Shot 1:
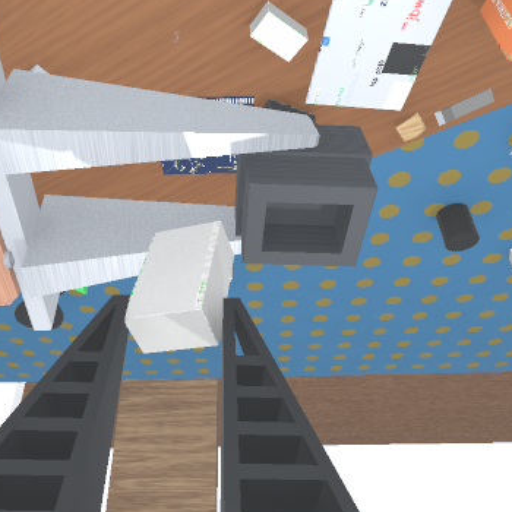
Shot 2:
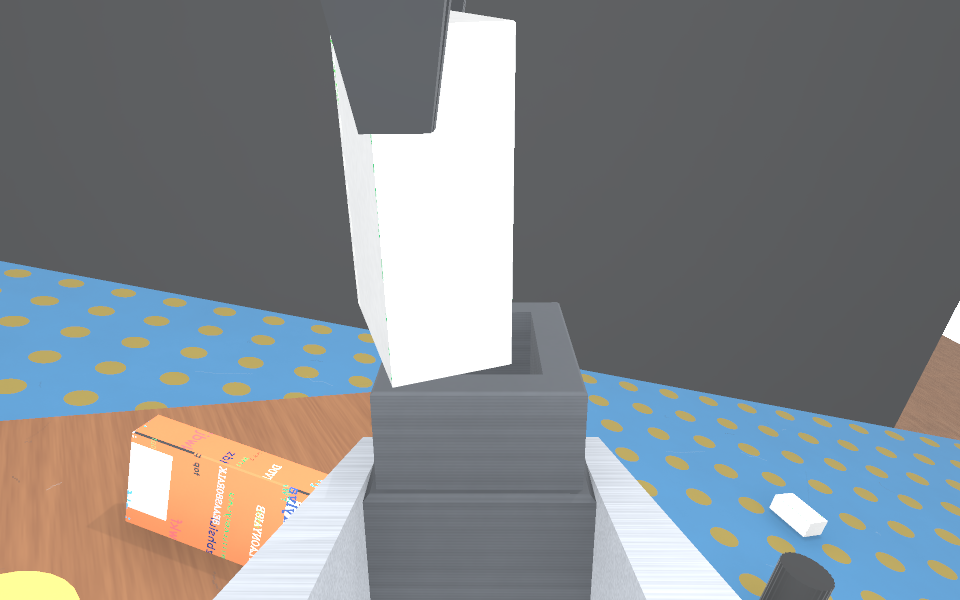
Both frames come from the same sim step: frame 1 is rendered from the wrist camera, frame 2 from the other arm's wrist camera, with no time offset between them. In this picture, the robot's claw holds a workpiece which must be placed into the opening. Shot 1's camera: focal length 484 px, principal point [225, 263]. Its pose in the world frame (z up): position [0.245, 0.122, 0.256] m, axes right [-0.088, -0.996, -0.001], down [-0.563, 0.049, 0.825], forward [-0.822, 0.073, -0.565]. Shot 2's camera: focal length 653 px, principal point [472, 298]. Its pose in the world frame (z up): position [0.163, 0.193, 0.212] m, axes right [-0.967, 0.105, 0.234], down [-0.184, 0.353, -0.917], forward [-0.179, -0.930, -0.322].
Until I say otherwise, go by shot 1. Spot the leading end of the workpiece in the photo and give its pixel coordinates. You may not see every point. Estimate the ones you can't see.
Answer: [194, 243]
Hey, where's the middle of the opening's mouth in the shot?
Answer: [305, 229]
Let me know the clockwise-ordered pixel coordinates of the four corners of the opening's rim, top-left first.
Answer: [266, 202], [354, 204], [341, 253], [261, 251]
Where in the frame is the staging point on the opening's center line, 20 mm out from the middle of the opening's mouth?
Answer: [316, 282]
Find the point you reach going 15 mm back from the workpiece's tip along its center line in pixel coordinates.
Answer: [182, 288]
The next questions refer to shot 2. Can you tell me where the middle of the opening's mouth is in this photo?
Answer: [479, 339]
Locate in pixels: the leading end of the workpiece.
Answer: [428, 331]
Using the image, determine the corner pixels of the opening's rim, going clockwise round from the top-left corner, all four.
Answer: [429, 312], [531, 312], [542, 374], [415, 374]
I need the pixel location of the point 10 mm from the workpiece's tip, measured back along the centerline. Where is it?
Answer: [422, 230]
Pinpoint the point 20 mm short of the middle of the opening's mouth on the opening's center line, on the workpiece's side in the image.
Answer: [478, 198]
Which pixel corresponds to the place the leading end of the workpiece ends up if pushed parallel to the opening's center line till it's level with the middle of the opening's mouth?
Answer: [432, 451]
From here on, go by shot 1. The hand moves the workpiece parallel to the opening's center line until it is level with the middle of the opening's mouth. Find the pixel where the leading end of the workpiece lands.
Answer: [197, 211]
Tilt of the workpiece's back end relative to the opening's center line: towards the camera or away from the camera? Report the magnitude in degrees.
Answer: 1° towards
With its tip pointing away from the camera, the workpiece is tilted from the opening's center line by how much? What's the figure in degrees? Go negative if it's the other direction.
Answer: 1
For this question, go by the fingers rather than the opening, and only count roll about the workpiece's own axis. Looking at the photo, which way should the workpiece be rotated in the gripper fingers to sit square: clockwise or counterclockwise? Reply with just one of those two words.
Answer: clockwise
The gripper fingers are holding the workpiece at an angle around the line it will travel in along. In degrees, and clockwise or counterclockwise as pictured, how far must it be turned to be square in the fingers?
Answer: 20 degrees, clockwise
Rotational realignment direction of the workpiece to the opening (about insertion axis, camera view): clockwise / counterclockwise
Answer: clockwise
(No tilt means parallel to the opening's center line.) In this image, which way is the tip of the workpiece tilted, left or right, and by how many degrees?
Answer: Right, 7 degrees
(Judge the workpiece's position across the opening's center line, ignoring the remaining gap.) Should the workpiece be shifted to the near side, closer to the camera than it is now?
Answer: No
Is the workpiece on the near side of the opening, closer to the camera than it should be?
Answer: Yes
